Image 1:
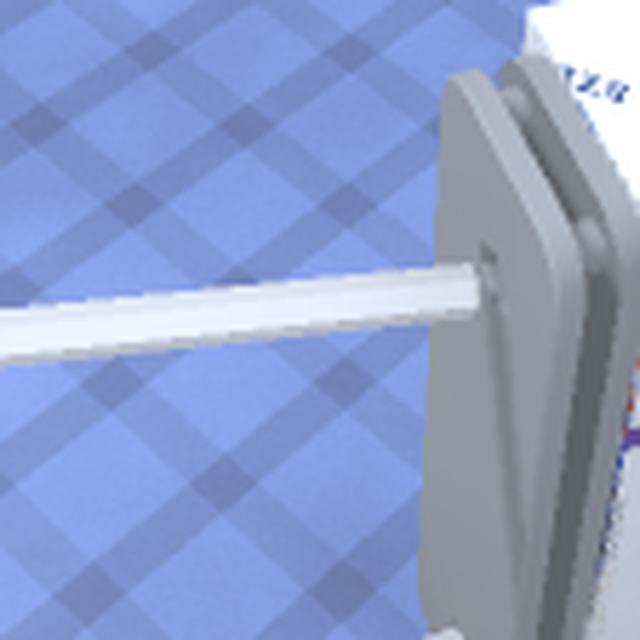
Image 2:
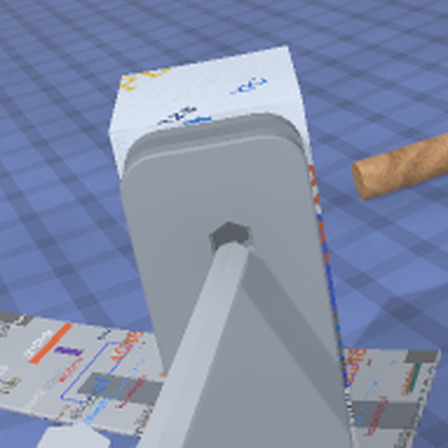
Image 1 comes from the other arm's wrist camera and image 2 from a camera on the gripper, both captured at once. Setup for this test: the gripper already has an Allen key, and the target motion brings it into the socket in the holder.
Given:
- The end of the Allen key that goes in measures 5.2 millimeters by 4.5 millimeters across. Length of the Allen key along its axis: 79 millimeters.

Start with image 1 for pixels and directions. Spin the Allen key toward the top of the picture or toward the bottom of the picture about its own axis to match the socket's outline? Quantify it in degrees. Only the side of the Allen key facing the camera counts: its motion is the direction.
13° up
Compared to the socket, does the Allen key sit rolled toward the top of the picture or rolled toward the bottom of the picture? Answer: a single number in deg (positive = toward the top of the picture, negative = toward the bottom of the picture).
-13
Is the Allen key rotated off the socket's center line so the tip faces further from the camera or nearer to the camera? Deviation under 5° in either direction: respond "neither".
neither
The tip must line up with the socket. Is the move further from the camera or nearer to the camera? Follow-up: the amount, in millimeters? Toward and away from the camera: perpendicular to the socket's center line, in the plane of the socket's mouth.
1 mm nearer
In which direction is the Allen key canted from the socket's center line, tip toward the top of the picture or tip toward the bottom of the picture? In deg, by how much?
11° down
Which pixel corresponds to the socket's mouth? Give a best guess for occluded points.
(492, 276)
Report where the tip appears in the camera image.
(476, 290)
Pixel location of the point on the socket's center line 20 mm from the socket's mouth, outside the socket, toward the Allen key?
(291, 337)
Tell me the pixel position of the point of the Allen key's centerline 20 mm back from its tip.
(265, 311)
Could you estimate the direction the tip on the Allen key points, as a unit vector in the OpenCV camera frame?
[0.97, -0.07, 0.25]
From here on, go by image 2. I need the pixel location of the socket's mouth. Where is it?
(232, 241)
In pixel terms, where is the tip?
(233, 254)
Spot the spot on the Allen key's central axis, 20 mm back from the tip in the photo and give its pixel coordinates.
(208, 325)
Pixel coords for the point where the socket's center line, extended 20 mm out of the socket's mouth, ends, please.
(235, 315)
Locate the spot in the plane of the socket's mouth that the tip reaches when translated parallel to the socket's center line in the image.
(233, 249)
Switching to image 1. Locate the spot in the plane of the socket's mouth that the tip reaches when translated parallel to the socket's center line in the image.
(492, 285)
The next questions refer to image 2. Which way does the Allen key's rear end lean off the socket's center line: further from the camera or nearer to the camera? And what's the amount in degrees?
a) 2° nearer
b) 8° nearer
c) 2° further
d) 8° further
a
